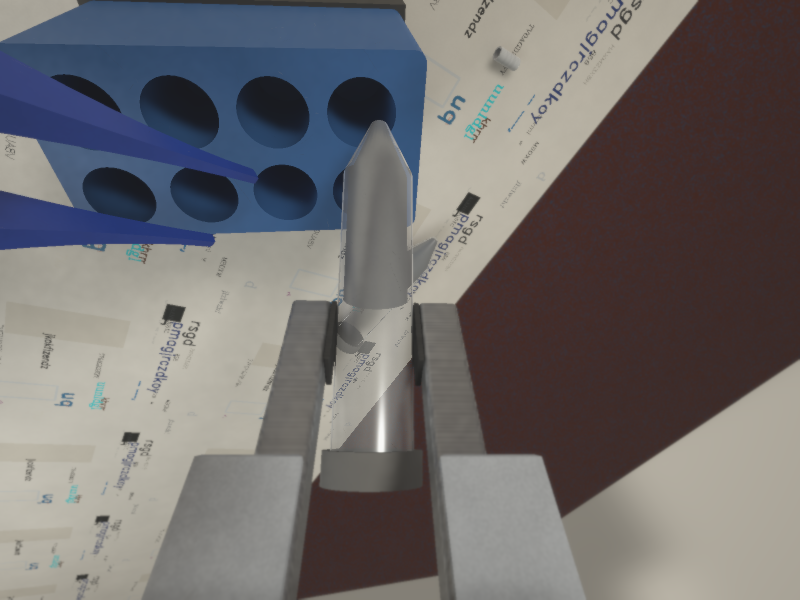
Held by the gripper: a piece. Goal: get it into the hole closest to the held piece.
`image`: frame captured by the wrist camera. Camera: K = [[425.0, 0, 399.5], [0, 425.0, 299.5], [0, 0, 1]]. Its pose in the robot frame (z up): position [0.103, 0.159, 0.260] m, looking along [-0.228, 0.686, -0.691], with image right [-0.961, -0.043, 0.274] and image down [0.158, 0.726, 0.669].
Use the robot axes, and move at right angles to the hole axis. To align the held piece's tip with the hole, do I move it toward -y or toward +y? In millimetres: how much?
0.6 mm +y
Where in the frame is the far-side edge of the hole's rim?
[368, 147]
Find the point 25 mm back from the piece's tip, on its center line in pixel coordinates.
[377, 185]
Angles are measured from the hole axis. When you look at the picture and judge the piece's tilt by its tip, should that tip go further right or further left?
The tip should go further left.
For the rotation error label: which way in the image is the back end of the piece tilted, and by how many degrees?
Left, 10°
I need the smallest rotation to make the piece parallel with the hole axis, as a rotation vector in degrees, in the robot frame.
[29, -5, -5]
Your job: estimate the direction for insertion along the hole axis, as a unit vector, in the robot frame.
[-0.15, 0.00, -0.99]
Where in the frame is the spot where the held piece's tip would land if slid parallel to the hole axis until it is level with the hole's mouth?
[376, 112]
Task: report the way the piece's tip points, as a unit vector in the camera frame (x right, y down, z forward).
[0.00, -0.96, 0.30]
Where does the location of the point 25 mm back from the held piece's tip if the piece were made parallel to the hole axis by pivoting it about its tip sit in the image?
[386, 155]
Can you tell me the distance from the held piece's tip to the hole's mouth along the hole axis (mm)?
13.2
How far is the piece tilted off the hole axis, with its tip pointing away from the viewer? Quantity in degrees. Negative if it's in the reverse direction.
-28
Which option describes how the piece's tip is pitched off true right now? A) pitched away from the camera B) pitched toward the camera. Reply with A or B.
B
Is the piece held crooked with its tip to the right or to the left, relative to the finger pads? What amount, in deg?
0°
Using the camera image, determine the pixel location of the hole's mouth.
[362, 114]
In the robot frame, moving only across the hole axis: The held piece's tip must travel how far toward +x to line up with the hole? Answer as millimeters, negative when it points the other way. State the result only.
+5.5
